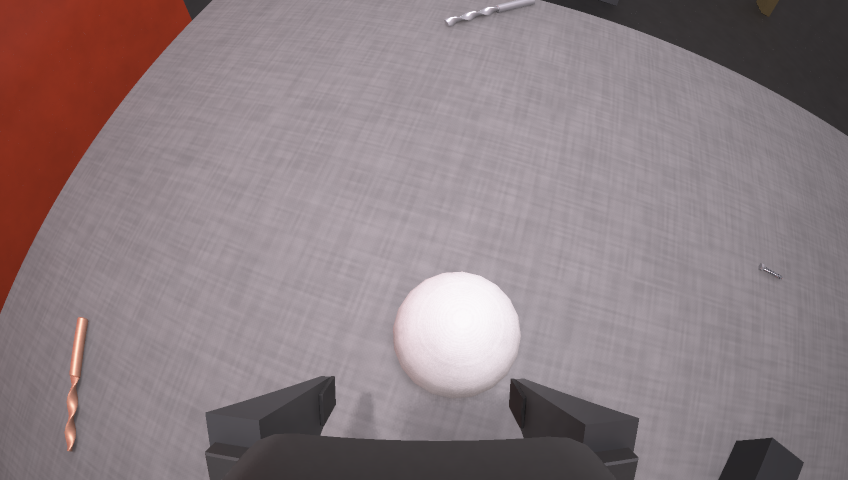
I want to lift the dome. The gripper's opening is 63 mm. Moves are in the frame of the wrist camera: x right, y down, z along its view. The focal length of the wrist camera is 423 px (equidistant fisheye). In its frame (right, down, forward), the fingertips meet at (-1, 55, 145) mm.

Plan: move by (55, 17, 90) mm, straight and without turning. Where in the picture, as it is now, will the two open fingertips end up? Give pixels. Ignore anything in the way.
(463, 365) and (568, 362)

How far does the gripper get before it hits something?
About 63 mm

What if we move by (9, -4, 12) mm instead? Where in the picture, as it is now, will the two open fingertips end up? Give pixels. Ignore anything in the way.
(364, 371) and (526, 371)

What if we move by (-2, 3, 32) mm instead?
(345, 372) and (489, 374)

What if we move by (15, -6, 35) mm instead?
(385, 350) and (528, 350)
